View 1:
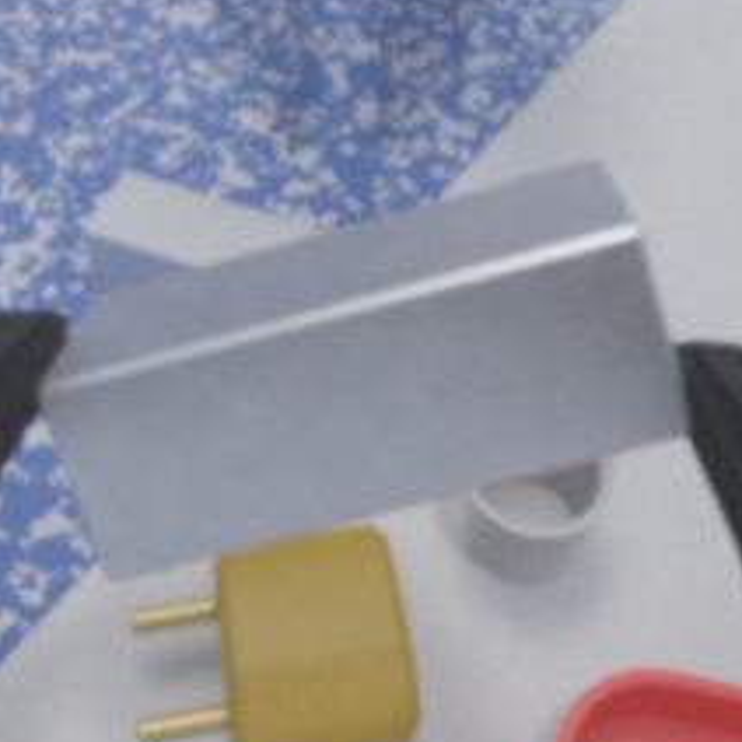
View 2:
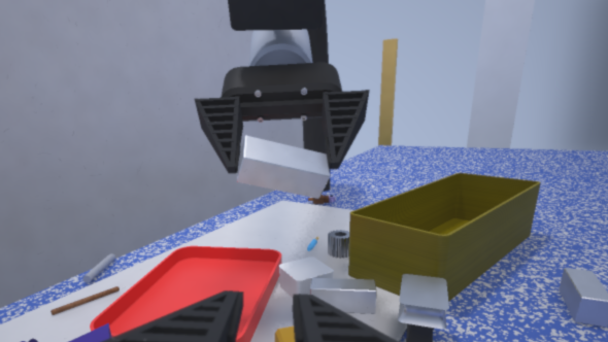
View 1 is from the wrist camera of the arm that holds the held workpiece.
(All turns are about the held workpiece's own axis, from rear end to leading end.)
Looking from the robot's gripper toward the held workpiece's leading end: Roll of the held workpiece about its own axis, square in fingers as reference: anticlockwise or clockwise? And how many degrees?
Anticlockwise, 19 degrees
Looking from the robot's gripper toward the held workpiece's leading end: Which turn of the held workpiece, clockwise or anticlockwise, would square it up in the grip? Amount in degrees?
Clockwise, 19 degrees
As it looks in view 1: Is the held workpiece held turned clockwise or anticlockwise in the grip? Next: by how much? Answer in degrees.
Anticlockwise, 19 degrees
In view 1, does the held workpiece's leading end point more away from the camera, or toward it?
Away
